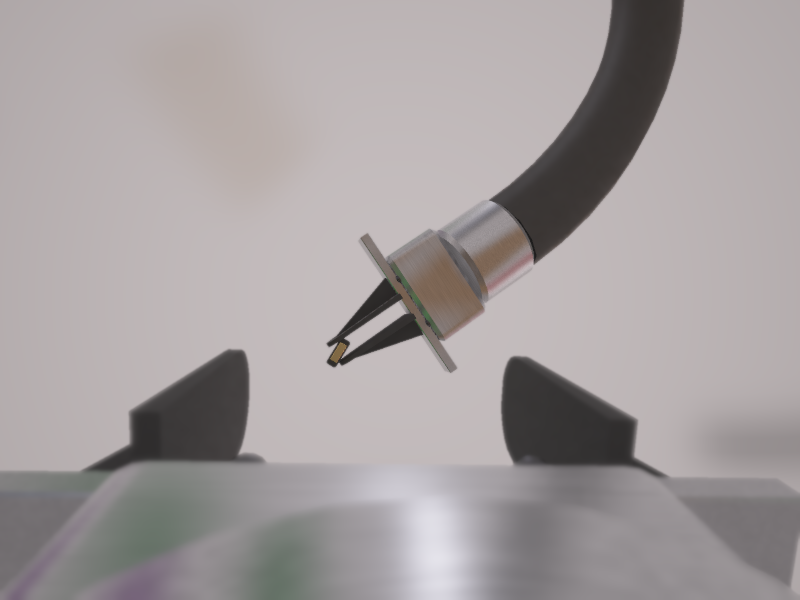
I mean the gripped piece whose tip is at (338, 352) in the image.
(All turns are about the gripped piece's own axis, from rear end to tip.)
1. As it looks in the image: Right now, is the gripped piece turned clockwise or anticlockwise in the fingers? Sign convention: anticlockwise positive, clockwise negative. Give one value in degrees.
24

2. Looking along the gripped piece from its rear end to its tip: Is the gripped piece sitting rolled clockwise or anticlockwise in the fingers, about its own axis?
clockwise

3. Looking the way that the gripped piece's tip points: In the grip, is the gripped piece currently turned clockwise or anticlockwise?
clockwise

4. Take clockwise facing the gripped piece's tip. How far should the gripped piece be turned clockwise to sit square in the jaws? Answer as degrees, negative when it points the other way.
24
